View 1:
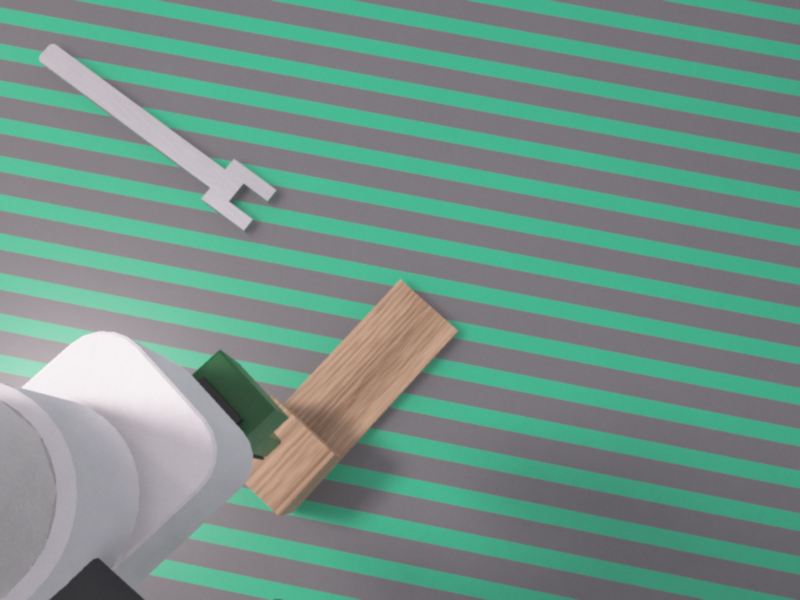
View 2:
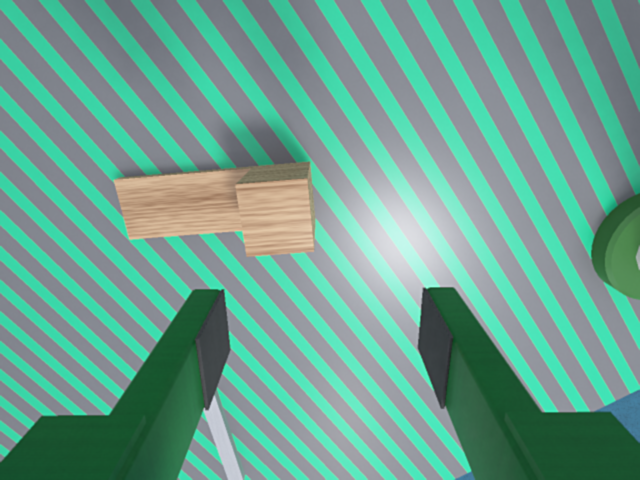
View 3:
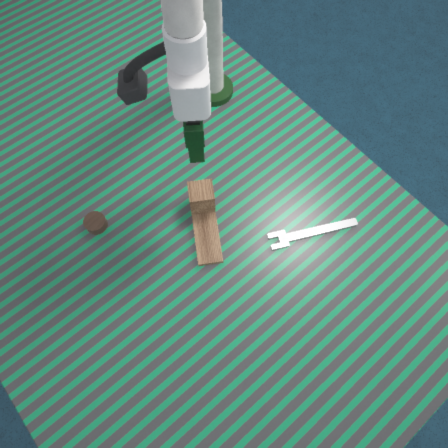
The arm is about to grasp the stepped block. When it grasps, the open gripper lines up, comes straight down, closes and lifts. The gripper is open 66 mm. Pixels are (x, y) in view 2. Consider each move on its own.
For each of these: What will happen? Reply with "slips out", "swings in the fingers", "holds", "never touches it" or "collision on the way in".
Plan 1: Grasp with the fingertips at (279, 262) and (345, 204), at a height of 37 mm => slips out
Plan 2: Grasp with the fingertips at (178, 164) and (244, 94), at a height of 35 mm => never touches it
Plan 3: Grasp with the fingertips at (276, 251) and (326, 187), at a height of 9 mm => slips out
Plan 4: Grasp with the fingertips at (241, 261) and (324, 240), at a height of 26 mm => slips out
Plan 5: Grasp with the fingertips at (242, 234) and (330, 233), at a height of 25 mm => holds
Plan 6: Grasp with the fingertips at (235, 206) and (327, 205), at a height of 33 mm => holds
